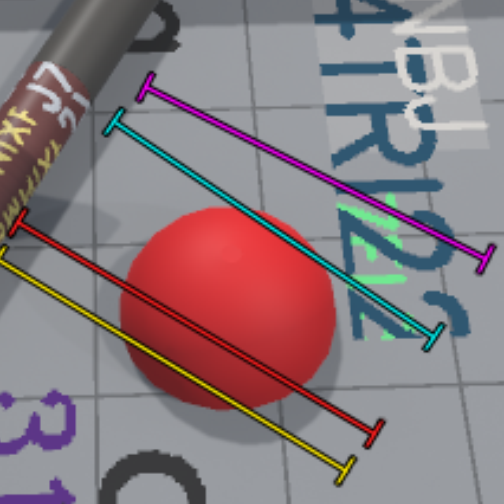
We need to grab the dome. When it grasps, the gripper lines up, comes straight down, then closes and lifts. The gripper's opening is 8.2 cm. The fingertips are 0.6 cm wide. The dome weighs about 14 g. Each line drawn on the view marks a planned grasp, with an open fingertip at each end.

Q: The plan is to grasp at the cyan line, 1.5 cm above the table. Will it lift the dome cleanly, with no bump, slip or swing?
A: No.
